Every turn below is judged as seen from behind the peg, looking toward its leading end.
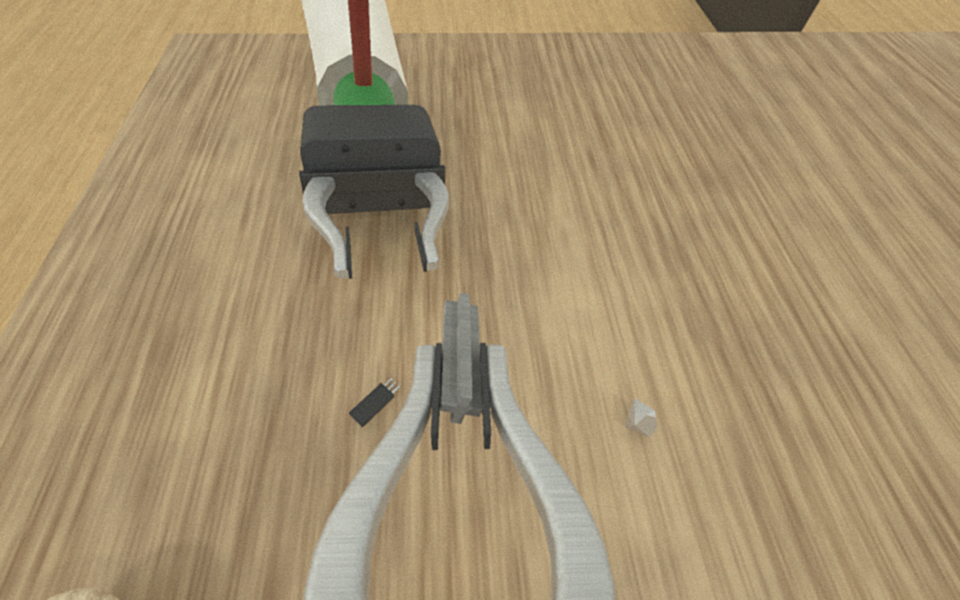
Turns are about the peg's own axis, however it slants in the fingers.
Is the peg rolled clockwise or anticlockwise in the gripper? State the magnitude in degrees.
14 degrees clockwise
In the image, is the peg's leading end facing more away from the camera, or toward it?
Away
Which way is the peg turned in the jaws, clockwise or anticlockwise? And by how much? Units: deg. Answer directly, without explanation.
14 degrees clockwise
